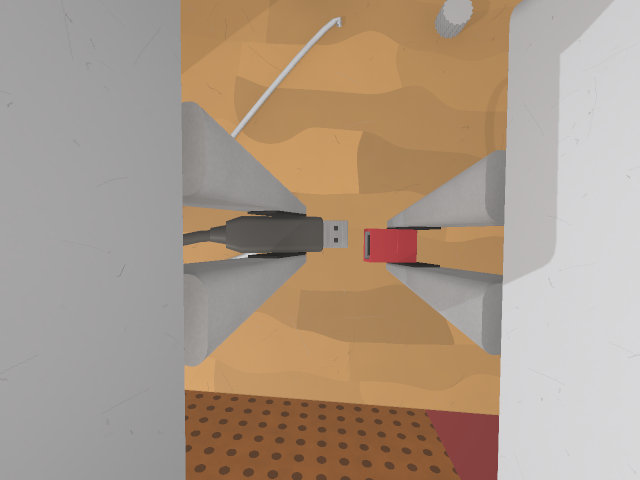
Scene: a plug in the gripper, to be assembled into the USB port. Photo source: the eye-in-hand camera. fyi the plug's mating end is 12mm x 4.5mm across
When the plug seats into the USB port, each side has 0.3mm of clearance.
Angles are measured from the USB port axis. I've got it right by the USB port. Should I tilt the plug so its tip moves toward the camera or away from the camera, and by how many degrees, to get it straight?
Tip away from the camera, 3°
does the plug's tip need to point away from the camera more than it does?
yes
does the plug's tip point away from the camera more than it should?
no
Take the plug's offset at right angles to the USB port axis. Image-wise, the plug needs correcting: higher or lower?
Lower
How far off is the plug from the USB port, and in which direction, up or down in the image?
5 mm up
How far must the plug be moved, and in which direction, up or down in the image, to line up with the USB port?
5 mm down
